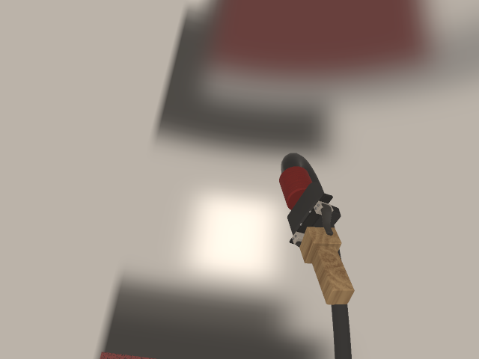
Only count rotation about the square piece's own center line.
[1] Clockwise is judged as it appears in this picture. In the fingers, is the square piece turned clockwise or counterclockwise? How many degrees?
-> counterclockwise, 16°
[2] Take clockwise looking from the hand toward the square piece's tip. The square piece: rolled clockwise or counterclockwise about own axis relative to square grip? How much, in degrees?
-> clockwise, 16°
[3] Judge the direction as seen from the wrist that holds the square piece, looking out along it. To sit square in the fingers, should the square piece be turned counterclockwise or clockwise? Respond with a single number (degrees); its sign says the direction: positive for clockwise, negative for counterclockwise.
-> -16
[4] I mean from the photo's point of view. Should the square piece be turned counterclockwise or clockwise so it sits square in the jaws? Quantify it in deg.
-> clockwise, 16°
